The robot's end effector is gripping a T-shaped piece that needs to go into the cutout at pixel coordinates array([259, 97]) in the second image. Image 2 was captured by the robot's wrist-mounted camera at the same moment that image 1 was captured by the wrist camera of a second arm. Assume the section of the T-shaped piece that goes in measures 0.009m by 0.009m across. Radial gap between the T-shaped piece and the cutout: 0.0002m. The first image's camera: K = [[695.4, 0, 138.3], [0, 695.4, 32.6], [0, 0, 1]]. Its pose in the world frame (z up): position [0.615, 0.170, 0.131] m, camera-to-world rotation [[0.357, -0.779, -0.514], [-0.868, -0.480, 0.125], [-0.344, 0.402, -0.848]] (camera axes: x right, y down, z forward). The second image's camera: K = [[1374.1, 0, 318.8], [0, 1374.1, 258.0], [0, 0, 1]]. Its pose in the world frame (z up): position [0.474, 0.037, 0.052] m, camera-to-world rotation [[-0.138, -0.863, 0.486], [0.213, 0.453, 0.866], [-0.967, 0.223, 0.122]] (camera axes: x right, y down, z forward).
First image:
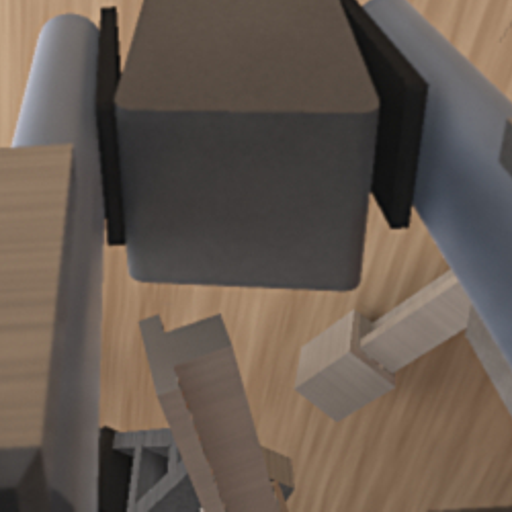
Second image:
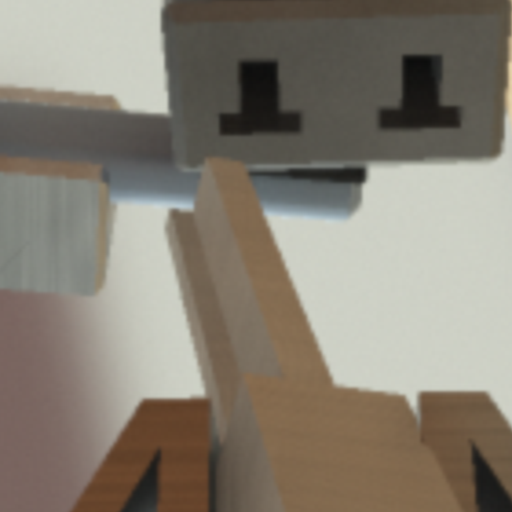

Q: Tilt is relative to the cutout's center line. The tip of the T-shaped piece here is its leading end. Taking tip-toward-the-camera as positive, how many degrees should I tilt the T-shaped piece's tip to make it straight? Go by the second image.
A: 10 degrees

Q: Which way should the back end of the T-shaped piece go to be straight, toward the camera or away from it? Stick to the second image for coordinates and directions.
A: Away from the camera, by 10°.

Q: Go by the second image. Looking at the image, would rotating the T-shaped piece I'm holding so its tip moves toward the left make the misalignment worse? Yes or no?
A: Yes

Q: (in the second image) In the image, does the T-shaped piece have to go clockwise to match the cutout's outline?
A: No.

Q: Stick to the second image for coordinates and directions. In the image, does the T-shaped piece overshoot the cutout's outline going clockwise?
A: Yes.

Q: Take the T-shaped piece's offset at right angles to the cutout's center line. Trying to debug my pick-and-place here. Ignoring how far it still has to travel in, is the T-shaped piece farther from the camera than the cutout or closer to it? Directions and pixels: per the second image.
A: Farther

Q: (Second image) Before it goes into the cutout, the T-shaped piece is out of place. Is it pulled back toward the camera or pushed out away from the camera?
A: Pushed out
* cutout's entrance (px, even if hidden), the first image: (237, 226)
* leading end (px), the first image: (186, 342)
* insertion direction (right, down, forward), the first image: [-0.05, -0.91, -0.41]
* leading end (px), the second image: (214, 197)
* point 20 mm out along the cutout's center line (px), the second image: (259, 195)
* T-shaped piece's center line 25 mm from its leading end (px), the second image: (251, 304)
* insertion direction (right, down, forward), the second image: [-0.03, -0.58, 0.81]
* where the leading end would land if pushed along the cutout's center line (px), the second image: (217, 140)
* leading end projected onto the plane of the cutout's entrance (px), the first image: (184, 257)
